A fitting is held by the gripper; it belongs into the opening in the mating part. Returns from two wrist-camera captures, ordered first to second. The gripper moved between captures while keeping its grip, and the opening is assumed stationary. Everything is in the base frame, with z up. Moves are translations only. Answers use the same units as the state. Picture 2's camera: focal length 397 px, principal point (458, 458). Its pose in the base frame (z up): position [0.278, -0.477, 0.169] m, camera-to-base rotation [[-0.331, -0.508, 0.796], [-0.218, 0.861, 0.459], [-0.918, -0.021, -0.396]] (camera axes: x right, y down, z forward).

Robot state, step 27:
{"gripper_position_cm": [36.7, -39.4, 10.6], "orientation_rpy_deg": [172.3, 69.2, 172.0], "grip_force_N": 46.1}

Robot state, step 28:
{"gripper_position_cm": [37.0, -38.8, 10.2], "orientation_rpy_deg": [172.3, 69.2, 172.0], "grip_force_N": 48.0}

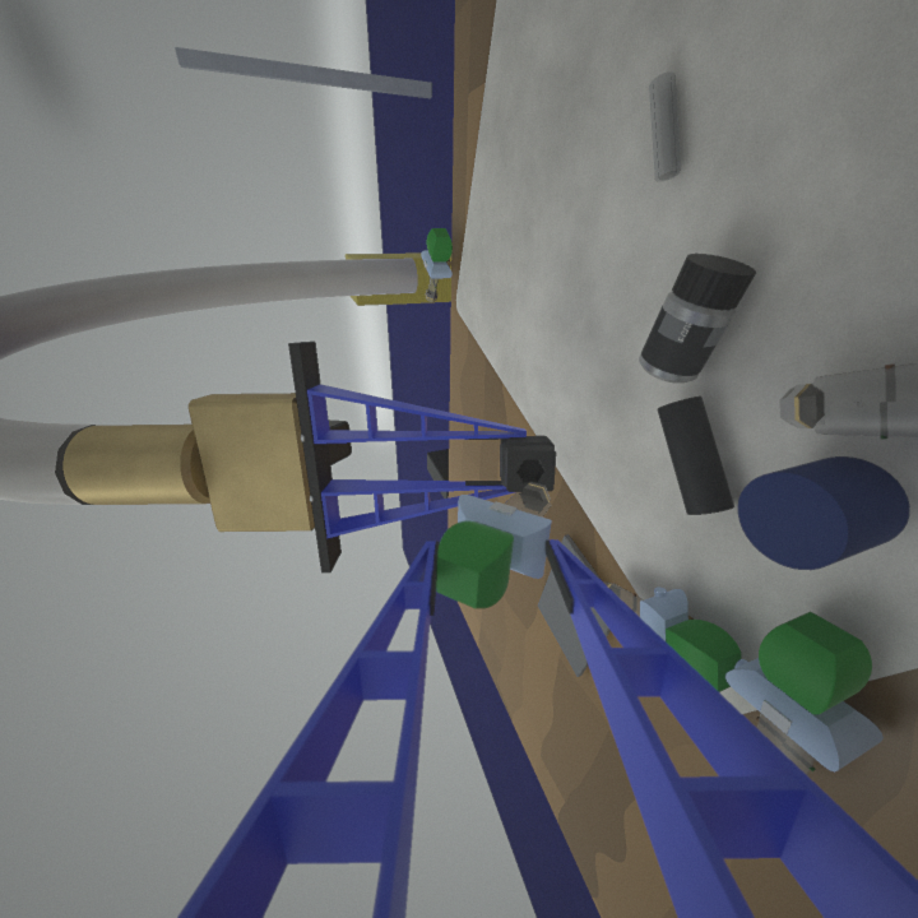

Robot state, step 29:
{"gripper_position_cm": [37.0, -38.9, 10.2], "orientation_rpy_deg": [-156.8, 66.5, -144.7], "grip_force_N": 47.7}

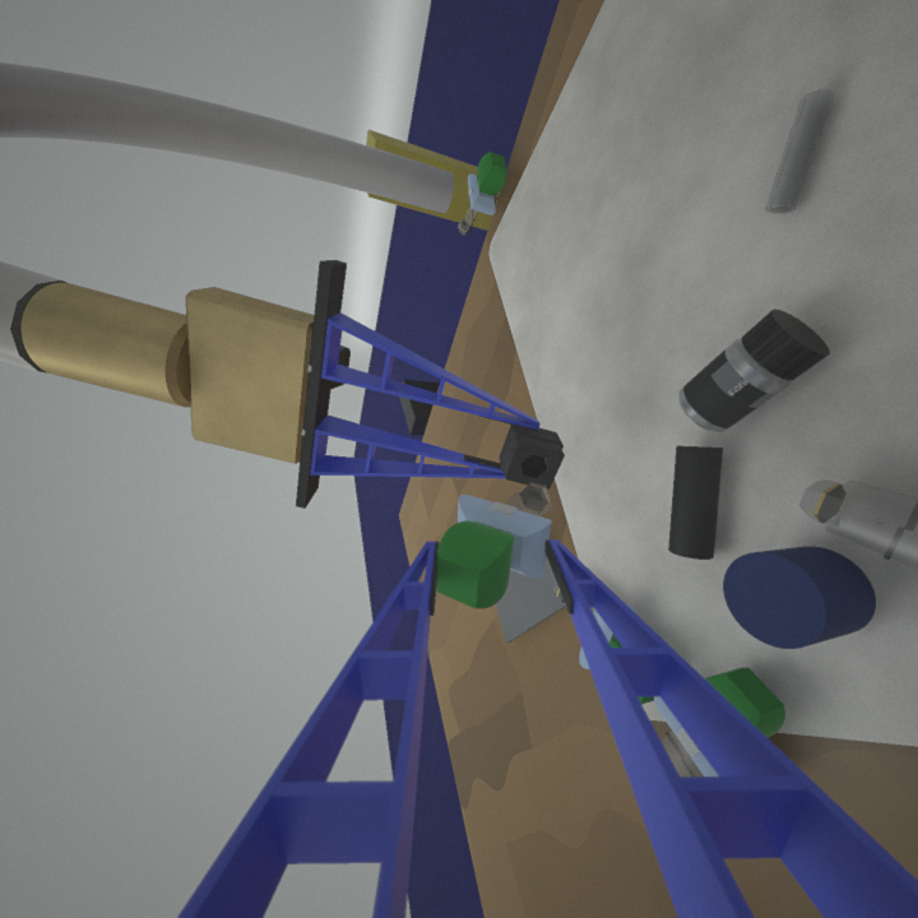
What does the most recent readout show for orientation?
[-156.8, 66.5, -144.7]
